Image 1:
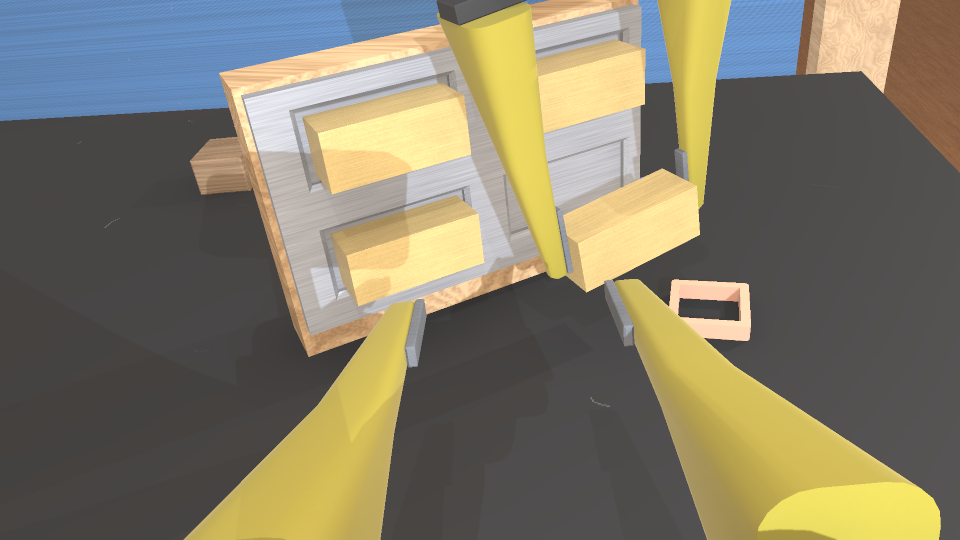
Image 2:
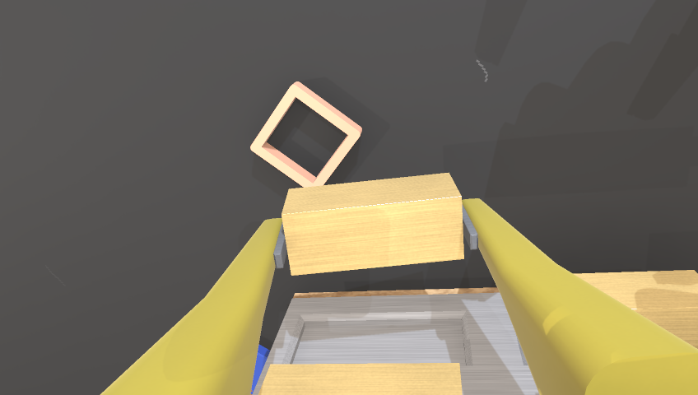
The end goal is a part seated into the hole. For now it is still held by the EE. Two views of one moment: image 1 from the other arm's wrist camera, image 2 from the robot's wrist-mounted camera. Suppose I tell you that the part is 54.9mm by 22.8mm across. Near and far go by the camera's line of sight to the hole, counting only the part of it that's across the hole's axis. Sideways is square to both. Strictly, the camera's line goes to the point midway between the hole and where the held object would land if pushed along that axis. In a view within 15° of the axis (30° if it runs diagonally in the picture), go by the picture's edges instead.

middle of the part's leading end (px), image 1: [610, 218]
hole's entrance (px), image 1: [570, 188]
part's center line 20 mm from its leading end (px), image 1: [639, 237]
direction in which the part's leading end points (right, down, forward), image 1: [-0.44, -0.43, 0.79]
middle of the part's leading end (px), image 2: [375, 251]
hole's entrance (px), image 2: [377, 337]
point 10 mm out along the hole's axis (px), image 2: [375, 313]
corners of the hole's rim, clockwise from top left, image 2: [303, 317], [461, 313], [466, 361], [287, 363]
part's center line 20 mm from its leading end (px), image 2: [370, 196]
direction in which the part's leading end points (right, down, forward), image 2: [0.11, 0.93, 0.35]
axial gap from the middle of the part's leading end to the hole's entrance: 34.4 mm
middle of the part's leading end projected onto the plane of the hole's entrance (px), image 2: [384, 337]
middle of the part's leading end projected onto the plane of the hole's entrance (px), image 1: [565, 189]
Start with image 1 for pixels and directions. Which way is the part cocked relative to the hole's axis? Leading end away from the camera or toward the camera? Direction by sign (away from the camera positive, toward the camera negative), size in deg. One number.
0
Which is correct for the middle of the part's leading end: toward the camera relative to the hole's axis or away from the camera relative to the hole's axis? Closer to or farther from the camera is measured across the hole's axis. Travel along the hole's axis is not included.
toward
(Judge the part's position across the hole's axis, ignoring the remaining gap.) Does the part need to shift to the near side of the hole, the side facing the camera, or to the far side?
far
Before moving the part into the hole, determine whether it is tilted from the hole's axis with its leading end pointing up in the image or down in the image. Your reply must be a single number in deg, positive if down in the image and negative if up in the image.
0
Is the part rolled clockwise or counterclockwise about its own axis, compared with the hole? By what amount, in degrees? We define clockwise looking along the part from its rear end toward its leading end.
counterclockwise, 7 degrees
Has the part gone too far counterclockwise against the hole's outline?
Yes
